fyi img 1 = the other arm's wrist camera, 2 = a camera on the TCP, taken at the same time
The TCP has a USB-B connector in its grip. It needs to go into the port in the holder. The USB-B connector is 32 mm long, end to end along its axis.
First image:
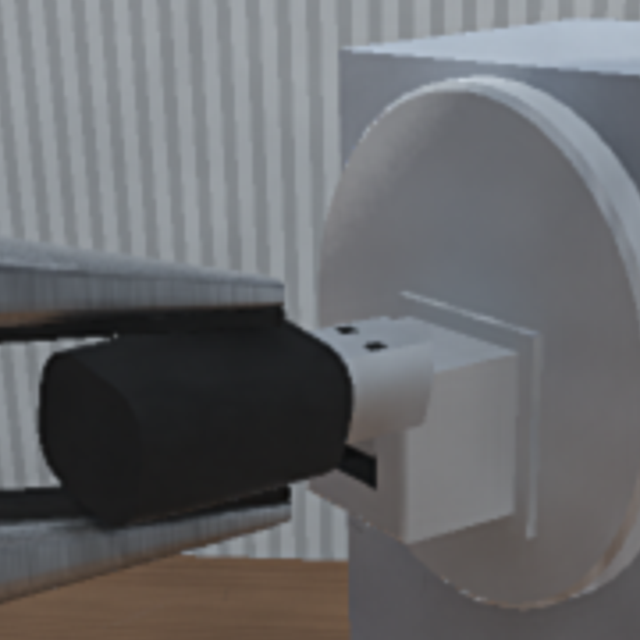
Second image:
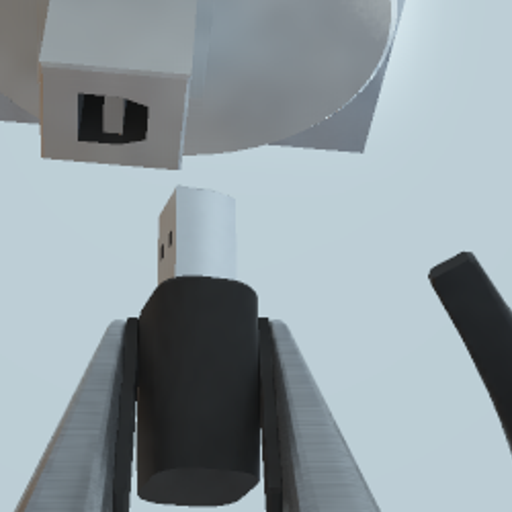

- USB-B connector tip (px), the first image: (402, 367)
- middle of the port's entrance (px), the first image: (350, 440)
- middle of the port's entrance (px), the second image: (112, 120)
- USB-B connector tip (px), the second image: (198, 203)
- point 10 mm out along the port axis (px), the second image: (103, 194)
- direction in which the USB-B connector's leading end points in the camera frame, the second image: [0.00, -0.84, 0.54]
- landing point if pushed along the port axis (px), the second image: (199, 189)
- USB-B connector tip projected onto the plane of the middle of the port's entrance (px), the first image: (421, 362)

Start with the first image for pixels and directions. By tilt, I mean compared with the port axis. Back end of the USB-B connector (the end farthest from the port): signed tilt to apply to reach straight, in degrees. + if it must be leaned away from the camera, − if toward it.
9°

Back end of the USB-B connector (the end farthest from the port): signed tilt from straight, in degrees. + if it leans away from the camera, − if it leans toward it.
-9°

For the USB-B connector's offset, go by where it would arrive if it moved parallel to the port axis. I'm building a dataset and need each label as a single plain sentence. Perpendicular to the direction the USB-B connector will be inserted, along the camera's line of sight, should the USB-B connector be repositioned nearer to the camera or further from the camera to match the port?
It should be repositioned further from the camera.

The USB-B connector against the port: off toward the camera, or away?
toward the camera

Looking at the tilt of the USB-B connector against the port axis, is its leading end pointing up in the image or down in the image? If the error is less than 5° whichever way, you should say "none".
none

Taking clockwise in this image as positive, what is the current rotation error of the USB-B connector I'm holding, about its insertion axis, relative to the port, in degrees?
+12°

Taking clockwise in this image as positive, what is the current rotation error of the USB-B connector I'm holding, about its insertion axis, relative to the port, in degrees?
+12°
